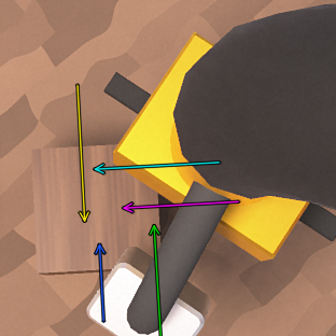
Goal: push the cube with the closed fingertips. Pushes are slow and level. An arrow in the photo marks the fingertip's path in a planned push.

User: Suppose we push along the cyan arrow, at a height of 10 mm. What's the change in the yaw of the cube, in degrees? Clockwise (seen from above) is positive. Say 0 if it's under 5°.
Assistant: -50
